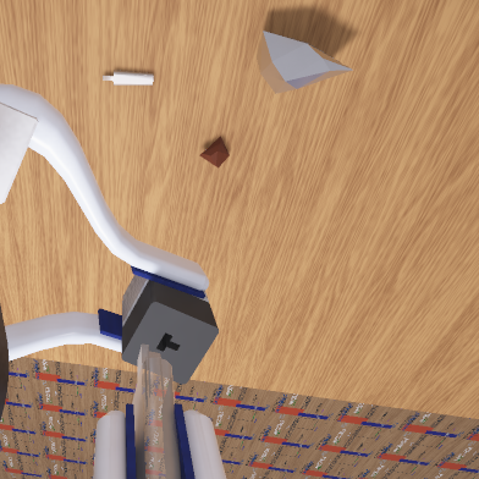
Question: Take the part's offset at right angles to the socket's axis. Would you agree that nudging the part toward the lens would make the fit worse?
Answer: Yes
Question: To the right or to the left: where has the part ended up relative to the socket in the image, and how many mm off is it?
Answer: To the left, 4 mm
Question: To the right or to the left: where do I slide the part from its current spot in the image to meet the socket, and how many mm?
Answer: To the right, 4 mm
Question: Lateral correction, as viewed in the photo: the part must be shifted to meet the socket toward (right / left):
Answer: Right
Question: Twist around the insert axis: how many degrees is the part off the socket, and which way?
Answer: 14°, counterclockwise
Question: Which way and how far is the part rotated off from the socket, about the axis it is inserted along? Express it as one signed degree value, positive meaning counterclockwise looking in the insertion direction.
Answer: +14°
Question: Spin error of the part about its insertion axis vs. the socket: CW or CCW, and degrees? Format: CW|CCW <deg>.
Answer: CCW 14
